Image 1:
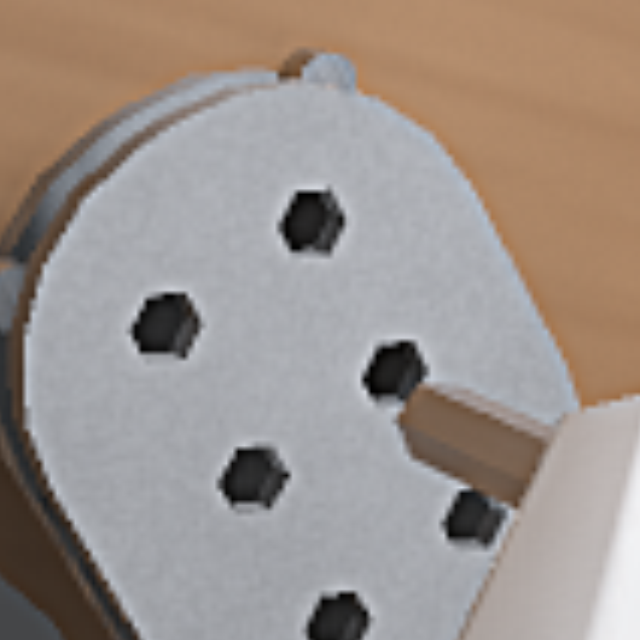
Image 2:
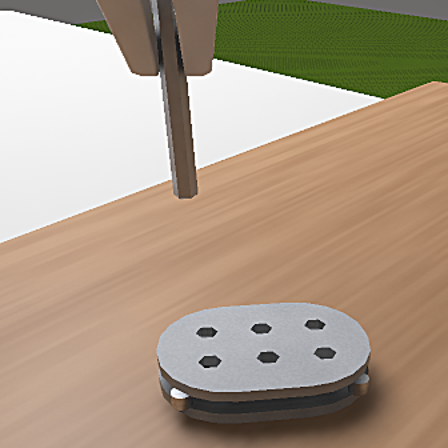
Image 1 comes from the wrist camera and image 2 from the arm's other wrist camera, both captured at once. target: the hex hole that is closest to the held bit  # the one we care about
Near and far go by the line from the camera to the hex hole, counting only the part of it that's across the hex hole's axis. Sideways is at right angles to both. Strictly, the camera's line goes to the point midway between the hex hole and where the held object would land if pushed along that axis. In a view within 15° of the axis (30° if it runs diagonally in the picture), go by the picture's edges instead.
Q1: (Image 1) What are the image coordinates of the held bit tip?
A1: (431, 419)
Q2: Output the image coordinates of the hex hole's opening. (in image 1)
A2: (166, 327)
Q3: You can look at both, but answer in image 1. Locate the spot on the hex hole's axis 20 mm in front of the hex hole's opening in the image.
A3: (285, 384)
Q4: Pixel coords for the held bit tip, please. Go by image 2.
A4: (186, 195)
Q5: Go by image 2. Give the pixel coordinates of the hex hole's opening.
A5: (210, 361)
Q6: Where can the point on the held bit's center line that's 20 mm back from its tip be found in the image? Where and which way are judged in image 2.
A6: (176, 104)
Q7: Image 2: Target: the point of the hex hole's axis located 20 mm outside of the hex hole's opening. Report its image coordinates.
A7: (206, 291)
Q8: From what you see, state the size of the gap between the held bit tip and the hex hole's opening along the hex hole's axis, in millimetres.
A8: 44.0
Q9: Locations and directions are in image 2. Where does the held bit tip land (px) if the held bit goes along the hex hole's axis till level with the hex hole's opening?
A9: (195, 362)
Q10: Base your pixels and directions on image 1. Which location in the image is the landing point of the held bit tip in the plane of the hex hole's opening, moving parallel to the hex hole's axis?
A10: (147, 288)
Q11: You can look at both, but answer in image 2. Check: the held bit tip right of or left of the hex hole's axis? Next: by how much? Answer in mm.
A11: 3.5 mm left
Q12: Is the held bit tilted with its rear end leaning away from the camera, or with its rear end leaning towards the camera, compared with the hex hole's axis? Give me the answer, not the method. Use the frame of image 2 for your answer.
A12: Towards
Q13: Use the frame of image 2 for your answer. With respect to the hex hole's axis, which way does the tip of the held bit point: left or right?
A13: Right
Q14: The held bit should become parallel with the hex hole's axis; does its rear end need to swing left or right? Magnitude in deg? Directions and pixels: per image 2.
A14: 2.4 degrees right
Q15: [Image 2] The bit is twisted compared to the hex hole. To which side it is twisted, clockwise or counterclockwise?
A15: Clockwise
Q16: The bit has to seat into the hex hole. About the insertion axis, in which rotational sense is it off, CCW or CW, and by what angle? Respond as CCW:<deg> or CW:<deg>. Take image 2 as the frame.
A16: CW:7.6
